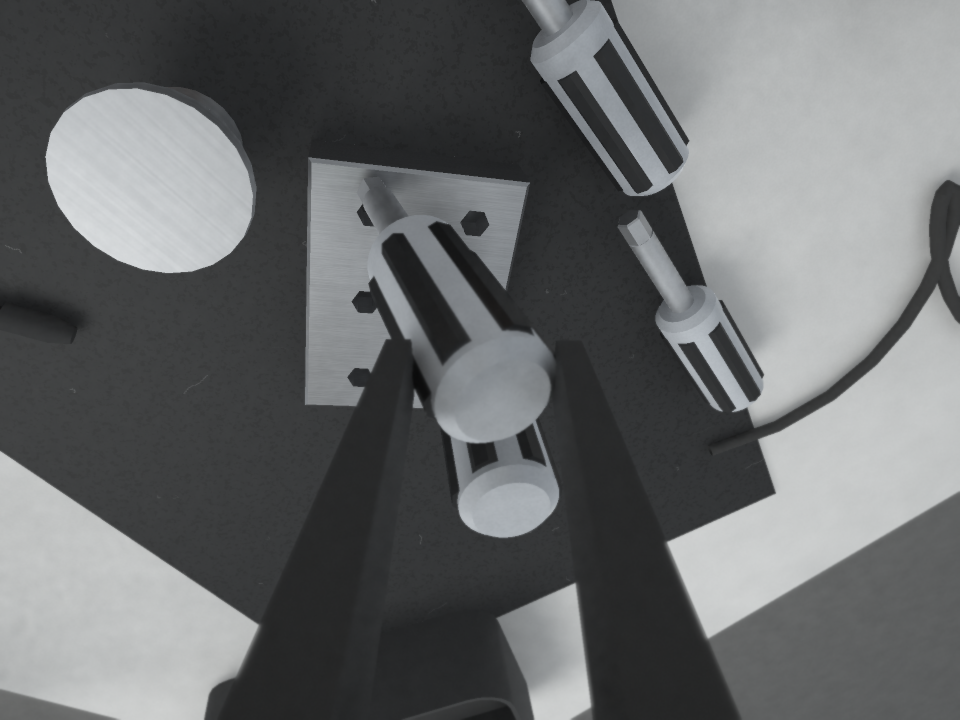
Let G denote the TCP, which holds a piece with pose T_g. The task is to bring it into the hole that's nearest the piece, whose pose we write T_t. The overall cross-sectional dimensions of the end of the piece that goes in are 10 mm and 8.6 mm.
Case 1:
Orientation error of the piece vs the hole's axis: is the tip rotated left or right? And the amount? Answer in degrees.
left, 12 degrees
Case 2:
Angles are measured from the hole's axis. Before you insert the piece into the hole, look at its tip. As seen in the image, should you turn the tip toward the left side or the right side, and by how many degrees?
The right side, 12 degrees
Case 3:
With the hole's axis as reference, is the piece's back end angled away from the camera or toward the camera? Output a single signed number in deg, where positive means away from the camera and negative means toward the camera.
1
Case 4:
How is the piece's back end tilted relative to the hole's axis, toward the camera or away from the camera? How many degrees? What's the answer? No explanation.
away, 1 degree
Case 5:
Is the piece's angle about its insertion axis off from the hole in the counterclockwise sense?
Yes.
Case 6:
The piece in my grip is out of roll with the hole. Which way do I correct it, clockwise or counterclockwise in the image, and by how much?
Clockwise, by 9°.
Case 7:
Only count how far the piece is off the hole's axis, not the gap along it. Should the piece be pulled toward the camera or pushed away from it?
pushed
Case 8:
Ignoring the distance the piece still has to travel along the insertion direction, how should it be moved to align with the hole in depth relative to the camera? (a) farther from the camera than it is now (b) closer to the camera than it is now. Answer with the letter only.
a
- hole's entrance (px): x=372, y=213
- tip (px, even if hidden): x=371, y=190
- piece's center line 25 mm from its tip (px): x=391, y=221
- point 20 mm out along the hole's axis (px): x=373, y=239
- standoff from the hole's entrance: 2.0 mm
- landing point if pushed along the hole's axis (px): x=371, y=187
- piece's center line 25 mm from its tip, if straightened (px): x=373, y=220
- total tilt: 12 degrees
